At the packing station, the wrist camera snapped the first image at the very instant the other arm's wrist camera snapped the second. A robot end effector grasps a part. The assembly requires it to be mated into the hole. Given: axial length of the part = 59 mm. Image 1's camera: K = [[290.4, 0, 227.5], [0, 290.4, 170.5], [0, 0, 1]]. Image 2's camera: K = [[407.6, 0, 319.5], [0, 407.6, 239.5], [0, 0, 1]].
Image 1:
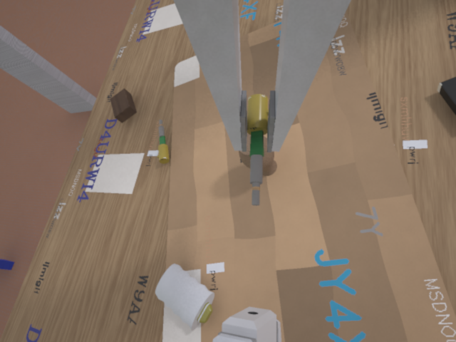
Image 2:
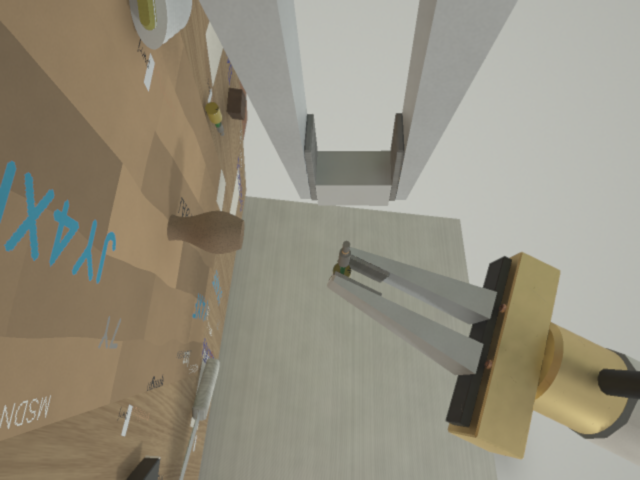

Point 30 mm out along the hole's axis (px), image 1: [254, 243]
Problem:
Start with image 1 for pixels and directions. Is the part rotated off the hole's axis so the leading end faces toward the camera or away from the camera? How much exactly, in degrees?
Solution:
Toward, 5°
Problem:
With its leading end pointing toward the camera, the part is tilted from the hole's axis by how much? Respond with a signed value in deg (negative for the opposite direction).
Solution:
5
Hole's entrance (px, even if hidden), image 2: [351, 193]
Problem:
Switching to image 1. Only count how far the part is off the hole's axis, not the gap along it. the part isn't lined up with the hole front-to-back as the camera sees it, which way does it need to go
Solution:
forward, toward the camera
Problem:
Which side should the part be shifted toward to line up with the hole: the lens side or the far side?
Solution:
the lens side
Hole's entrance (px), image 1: [253, 313]
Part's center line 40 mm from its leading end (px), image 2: [341, 271]
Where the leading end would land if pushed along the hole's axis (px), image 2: [345, 191]
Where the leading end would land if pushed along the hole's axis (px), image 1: [252, 311]
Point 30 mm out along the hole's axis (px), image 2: [350, 228]
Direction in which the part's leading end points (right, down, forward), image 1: [-0.05, 0.95, -0.30]
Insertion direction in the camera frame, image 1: [-0.05, 0.97, -0.22]
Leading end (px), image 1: [255, 205]
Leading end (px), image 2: [346, 244]
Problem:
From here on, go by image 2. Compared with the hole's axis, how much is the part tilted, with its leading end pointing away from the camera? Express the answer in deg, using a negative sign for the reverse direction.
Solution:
-2
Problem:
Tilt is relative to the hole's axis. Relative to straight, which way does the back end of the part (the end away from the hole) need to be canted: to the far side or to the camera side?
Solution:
Camera side
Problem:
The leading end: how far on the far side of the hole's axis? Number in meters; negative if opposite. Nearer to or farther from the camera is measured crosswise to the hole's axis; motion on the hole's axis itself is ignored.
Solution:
0.0008
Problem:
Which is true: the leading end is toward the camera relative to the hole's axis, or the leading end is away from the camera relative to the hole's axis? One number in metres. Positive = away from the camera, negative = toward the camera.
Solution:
0.0008
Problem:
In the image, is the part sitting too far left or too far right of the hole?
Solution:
Left
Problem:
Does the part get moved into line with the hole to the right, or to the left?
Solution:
right
